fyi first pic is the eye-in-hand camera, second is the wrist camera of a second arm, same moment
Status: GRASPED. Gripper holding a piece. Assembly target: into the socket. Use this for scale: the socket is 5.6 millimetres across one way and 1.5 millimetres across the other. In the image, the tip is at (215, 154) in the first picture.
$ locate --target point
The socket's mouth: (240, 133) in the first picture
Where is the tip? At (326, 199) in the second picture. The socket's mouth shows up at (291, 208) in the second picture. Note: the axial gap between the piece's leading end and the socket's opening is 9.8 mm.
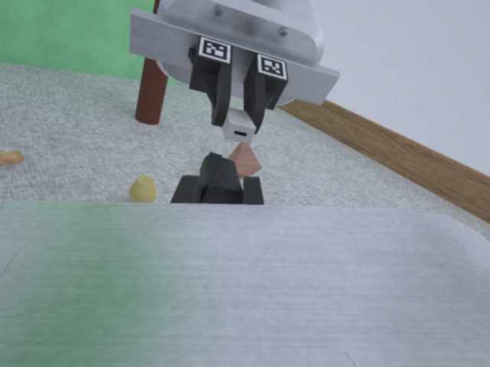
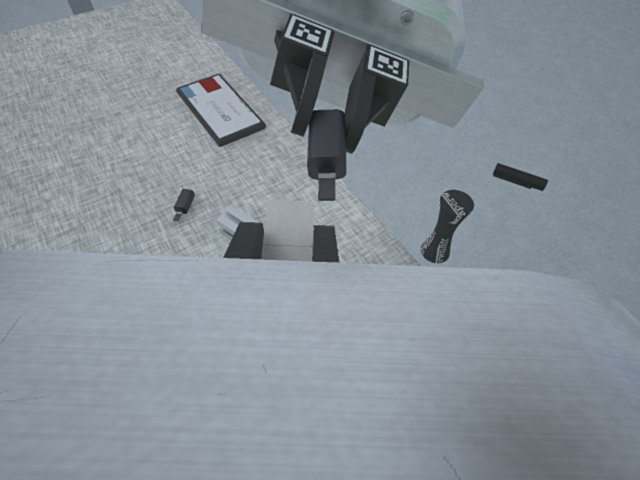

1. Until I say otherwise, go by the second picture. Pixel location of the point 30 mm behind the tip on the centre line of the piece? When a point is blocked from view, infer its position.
(327, 132)
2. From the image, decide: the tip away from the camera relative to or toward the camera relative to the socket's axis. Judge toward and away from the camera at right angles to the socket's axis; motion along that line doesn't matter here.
away
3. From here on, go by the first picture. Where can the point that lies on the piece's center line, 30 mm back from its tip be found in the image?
(221, 193)
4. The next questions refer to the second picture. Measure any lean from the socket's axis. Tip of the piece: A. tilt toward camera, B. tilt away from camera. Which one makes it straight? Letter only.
B
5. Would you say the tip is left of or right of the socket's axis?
right
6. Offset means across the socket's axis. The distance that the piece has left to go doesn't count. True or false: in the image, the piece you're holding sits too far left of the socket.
False
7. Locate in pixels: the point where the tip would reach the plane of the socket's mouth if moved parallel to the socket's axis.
(326, 227)
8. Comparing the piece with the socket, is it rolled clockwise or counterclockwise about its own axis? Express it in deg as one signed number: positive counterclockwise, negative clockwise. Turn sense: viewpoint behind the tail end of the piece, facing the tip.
-5.4
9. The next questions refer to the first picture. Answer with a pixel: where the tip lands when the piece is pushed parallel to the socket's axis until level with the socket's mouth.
(213, 145)
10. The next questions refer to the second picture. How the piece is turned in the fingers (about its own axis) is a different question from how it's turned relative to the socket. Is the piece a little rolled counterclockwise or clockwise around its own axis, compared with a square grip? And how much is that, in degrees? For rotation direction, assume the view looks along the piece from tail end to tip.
clockwise, 20.3°
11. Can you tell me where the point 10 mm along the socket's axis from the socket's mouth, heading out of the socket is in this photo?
(293, 179)
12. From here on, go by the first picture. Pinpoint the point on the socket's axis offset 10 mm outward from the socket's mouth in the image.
(244, 141)
